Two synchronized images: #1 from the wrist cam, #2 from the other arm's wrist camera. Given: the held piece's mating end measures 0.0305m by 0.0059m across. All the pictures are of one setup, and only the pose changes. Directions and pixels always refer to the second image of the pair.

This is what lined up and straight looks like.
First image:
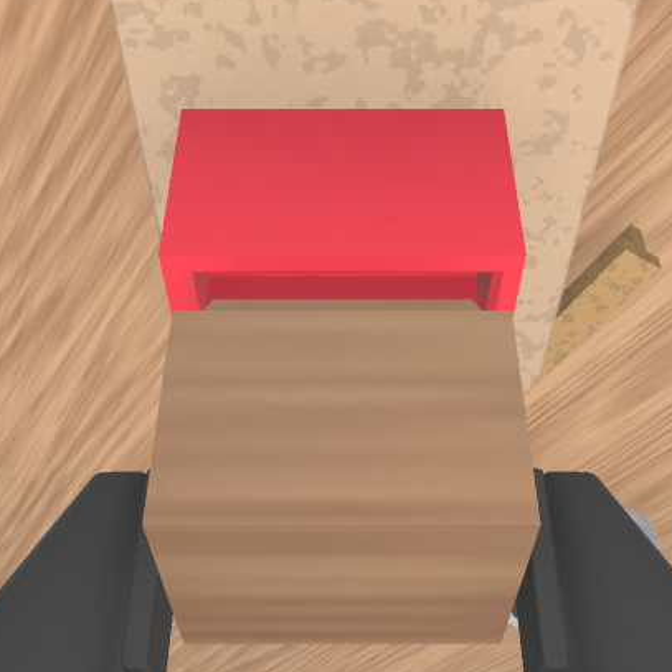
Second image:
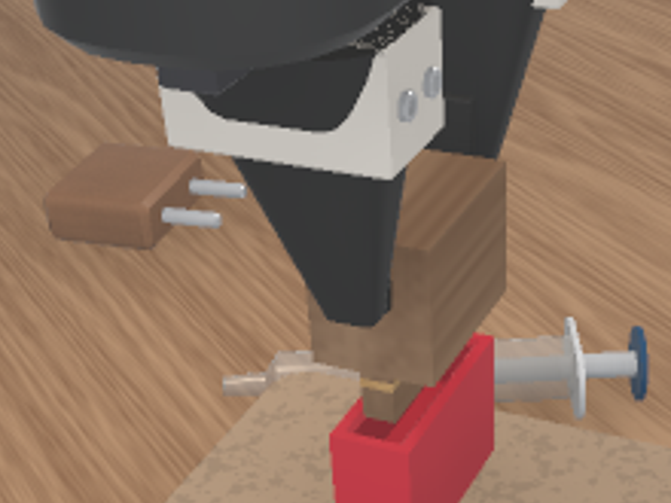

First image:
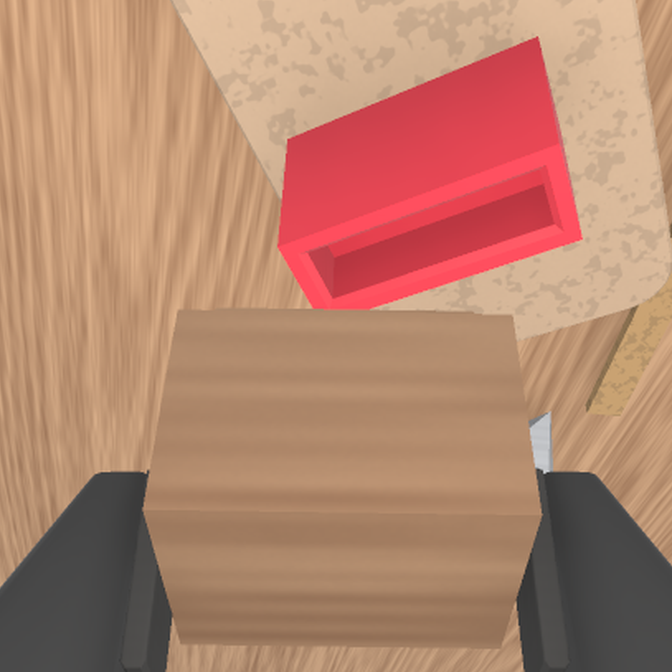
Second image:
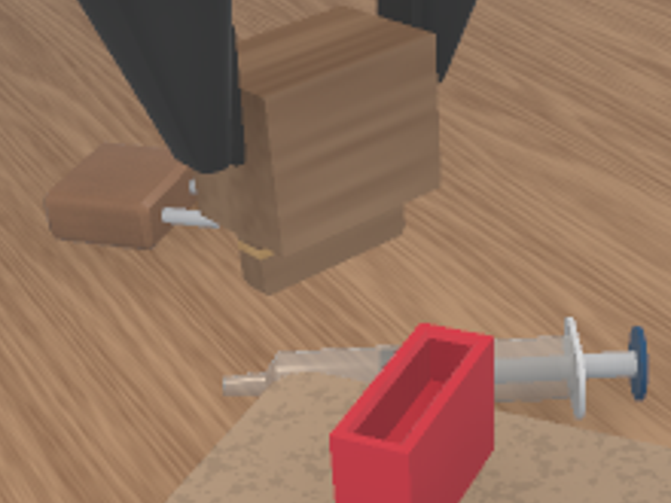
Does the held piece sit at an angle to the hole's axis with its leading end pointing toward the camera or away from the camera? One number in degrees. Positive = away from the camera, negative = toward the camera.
-1

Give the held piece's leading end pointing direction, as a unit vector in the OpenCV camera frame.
[0.07, 0.79, 0.61]

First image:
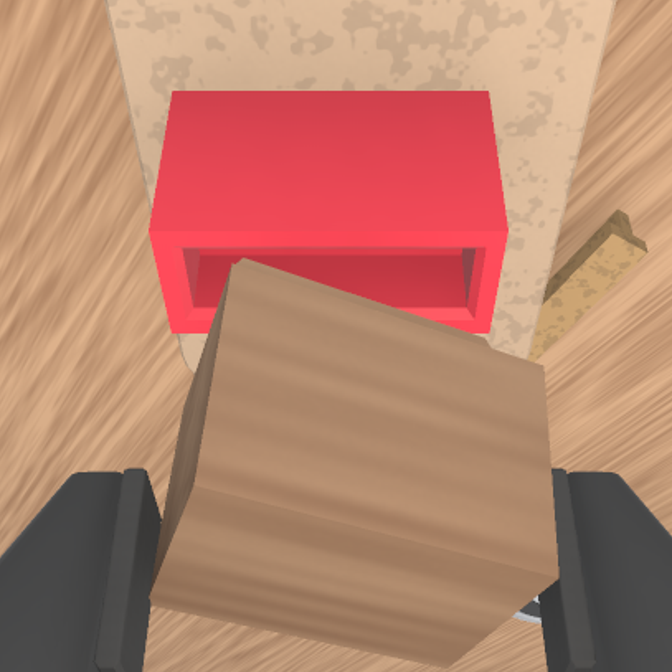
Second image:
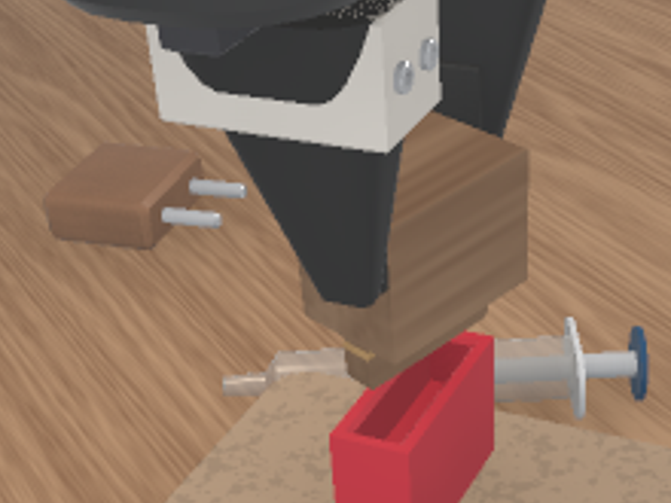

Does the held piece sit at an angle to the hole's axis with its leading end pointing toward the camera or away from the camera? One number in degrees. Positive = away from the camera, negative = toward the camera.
3

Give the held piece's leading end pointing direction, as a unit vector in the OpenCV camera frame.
[0.07, 0.73, 0.68]

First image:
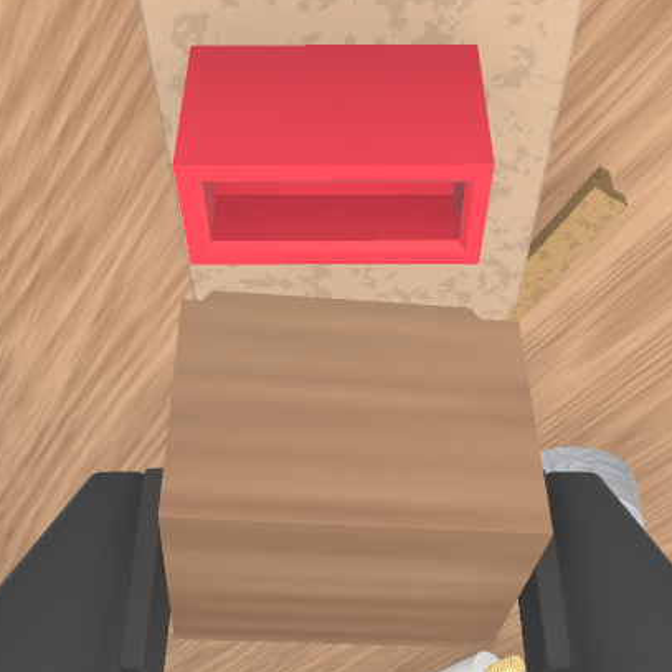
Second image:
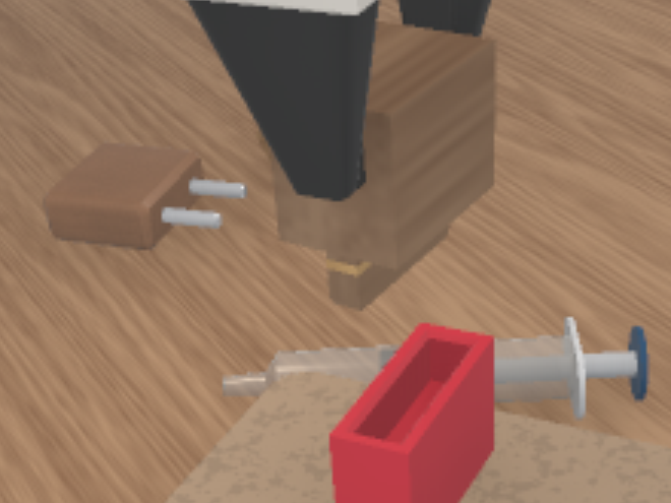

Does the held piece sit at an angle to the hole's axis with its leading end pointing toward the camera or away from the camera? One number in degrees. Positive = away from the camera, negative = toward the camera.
-1

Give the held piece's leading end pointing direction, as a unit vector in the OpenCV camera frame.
[0.05, 0.78, 0.63]

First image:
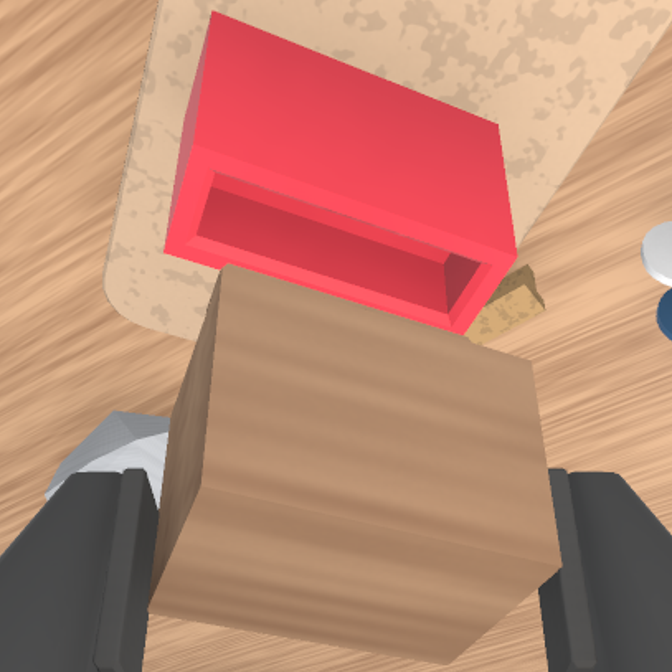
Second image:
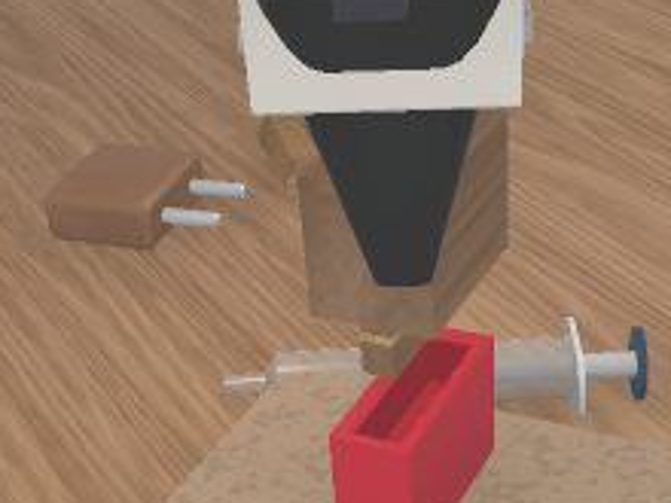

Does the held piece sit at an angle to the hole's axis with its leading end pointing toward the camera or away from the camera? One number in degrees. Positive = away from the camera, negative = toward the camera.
0

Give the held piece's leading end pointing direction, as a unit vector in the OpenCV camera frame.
[0.07, 0.77, 0.63]

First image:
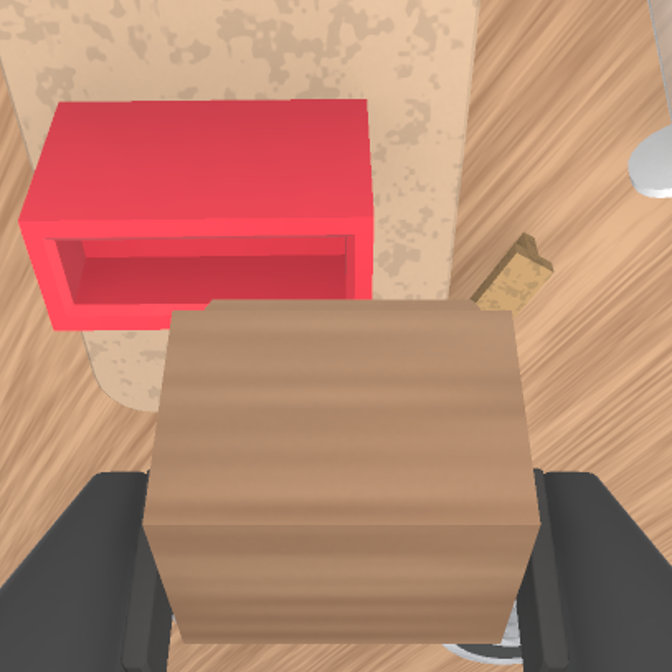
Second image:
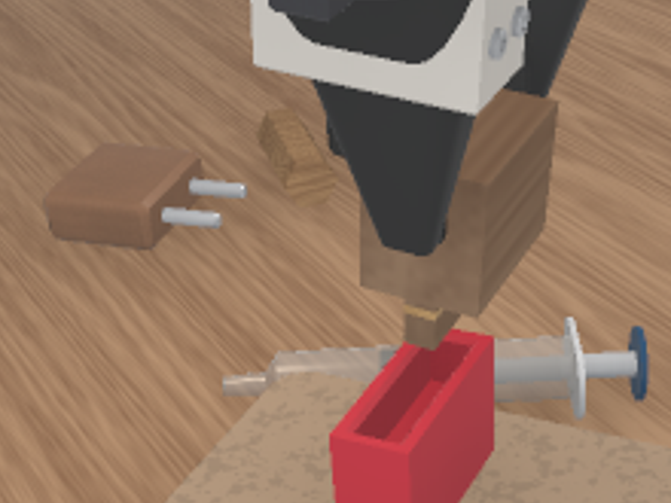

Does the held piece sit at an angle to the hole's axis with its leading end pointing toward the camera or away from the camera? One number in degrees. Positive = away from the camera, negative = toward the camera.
3

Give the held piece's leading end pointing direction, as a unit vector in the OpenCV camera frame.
[-0.01, 0.74, 0.67]
